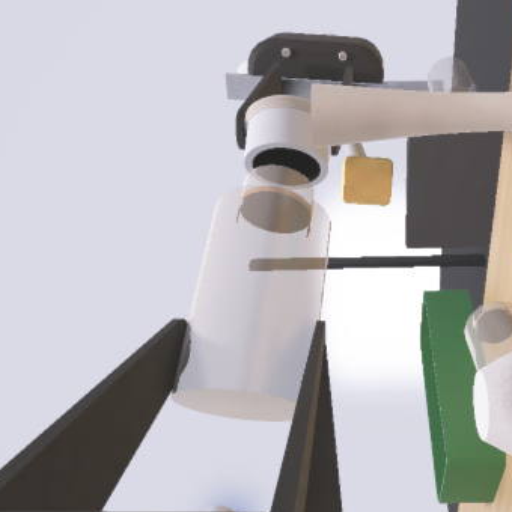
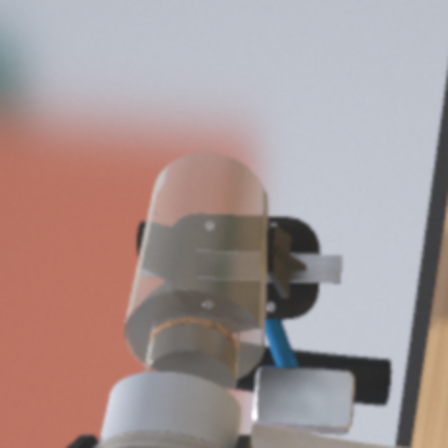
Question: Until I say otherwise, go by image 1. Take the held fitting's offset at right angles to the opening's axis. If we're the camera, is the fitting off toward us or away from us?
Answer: toward us

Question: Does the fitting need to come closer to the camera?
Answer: No.

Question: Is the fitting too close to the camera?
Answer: Yes.

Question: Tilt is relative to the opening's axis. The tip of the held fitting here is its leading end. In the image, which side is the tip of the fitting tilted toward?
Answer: Right

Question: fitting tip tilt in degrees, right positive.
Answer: 5

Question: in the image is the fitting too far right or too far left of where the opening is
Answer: too far left

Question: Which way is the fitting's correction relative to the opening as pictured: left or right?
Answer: Right

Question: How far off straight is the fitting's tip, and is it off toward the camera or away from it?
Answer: 6°, away from the camera
